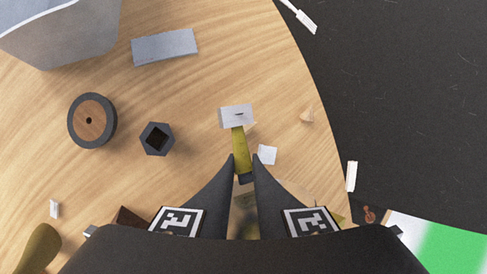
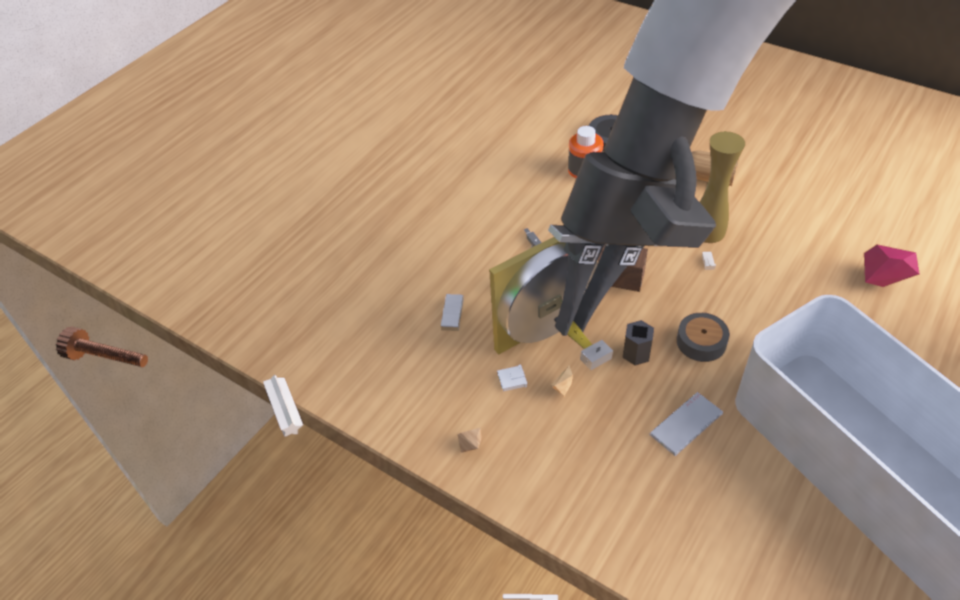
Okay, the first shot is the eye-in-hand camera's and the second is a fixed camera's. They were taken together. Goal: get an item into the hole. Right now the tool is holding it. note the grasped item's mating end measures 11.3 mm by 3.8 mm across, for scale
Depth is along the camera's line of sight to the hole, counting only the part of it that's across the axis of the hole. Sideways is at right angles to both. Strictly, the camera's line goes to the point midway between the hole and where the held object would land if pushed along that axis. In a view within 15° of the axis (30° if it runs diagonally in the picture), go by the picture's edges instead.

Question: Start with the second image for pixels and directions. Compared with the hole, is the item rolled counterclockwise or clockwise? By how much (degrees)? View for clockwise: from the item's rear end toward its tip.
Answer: 4.4 deg clockwise

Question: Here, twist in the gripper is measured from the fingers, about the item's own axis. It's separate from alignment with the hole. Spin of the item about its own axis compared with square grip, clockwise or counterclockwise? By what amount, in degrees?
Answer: 23.3 deg counterclockwise

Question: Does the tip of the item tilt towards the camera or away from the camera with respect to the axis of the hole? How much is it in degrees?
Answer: 1.4 deg towards

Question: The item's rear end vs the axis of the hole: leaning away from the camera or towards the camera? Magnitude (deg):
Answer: 1.4 deg away

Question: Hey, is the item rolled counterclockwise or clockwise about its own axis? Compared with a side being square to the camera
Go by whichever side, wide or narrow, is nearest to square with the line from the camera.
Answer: Clockwise

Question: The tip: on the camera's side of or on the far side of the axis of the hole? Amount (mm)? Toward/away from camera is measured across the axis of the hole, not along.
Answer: 2.9 mm to the far side

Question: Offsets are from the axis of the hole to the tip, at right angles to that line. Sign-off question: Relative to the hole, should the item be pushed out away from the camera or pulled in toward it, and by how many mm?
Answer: In toward the camera, 2.9 mm
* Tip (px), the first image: (246, 182)
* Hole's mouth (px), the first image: (250, 196)
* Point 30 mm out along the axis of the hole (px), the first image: (245, 157)
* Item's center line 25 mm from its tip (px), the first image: (240, 149)
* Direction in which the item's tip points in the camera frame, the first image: [0.16, 0.98, 0.14]
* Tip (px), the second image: (558, 316)
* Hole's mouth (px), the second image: (551, 307)
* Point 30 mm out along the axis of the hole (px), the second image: (572, 330)
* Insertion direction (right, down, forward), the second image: [-0.54, -0.62, 0.57]
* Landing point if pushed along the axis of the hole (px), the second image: (551, 309)
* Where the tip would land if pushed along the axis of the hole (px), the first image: (247, 194)
